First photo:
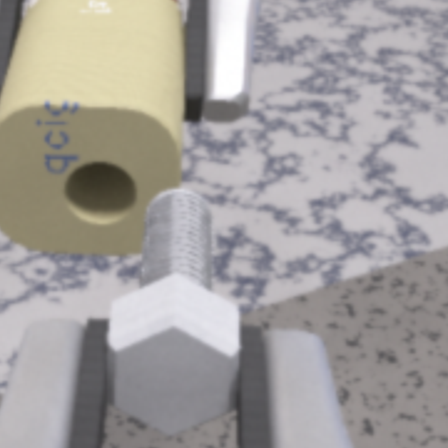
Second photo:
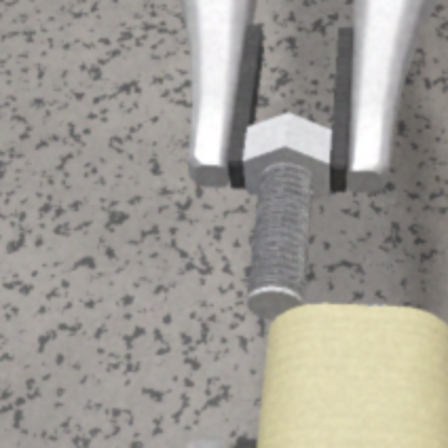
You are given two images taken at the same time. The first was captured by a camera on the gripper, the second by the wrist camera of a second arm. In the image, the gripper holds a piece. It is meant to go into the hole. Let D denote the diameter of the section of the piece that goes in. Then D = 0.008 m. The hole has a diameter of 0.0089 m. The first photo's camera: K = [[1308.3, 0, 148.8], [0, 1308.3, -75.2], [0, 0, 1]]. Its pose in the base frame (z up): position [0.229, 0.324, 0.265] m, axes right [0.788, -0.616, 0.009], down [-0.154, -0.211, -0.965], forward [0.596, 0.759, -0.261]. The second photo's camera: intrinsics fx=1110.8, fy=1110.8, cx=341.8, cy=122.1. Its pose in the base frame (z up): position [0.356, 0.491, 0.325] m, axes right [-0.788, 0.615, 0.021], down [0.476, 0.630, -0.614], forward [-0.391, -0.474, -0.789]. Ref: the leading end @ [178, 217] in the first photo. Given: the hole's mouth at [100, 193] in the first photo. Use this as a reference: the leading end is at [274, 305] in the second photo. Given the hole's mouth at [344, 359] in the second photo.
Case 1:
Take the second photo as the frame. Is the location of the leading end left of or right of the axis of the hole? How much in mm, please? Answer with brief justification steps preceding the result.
Leading end at [274, 305], hole at [344, 359]
Gap along the axis ≈ 6.8 mm
Pushed straight in, it lands at [270, 349]
Its miss has a component of 74.7 px left
Scale that way ≈ 7.71 px/mm
Offset = 74.7 / 7.71 = 9.7 mm
So: Left, 9.7 mm

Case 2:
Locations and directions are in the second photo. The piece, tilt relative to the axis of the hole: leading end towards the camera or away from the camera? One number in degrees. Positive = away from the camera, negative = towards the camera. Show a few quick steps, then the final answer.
Leading end at [274, 305]
20 mm back along its center line: [285, 188]
If it were straight, that would be at [286, 193]
The difference has a component of 5.9 px towards the camera
At about 4.56 px/mm, that's 5.9 / 4.56 = 1.3 mm
Its tail end leans asin(1.3 / 20) = 4° that way, so its leading end points away from the camera
So: +4

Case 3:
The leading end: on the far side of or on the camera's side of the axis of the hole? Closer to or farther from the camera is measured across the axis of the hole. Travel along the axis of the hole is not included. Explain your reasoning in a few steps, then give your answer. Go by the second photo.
The second photo: leading end at [274, 305], hole at [344, 359]
The first photo: leading end at [178, 217], hole at [100, 193]
Let g be the gap along the axis, d the offset away from the second photo's camera, and s the offset to the right in the second photo
s ≈ -9.7 mm
In the second photo it looks 6.6 mm out along the axis: 0.84 g - 0.55 d - 0.02 s = 6.6
In the first photo it looks 1.6 mm out along the axis: 0.57 g + 0.81 d + 0.13 s = 1.6
Solving: g = 6.8 mm, d = -1.3 mm
So: Camera's side

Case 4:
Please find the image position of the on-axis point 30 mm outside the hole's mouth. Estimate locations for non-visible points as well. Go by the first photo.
[77, 364]

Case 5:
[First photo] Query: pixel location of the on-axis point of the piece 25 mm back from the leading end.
[173, 354]

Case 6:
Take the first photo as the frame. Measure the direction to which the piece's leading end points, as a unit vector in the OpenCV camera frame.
[0.04, -0.32, 0.95]

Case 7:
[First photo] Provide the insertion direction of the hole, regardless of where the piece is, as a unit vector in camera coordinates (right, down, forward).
[0.04, -0.38, 0.92]

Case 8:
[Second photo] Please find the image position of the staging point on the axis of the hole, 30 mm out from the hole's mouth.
[352, 188]

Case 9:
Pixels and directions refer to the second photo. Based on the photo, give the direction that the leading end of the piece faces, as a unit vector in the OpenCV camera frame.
[-0.04, 0.75, -0.66]

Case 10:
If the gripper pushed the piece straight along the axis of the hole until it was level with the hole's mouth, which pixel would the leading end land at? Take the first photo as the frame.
[179, 184]
